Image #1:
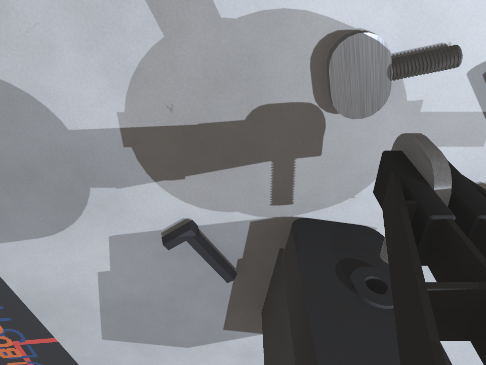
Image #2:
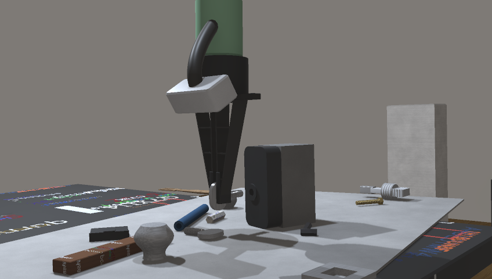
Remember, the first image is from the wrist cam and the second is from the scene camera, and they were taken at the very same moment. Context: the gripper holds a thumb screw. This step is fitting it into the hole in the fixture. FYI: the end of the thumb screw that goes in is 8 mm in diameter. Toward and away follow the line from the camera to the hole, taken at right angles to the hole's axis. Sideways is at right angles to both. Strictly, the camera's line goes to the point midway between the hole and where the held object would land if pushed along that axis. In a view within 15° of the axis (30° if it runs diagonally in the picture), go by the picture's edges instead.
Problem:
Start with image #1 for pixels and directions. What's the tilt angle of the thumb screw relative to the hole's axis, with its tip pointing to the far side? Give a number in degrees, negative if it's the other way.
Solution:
7
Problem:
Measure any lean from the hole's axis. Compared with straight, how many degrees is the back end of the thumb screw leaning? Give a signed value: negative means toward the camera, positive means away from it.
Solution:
-7°
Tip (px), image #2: [241, 193]
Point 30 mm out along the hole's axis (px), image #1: [408, 221]
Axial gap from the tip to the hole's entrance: 13.8 mm
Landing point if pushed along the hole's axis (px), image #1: [377, 285]
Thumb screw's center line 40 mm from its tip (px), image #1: [421, 158]
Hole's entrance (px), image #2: [251, 192]
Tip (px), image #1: [391, 257]
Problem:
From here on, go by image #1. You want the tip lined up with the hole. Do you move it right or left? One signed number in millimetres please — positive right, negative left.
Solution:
-0.2
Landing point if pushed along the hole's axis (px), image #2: [251, 192]
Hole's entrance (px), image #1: [376, 285]
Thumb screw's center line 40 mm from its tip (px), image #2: [213, 196]
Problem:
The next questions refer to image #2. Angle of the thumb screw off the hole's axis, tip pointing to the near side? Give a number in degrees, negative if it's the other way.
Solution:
-9
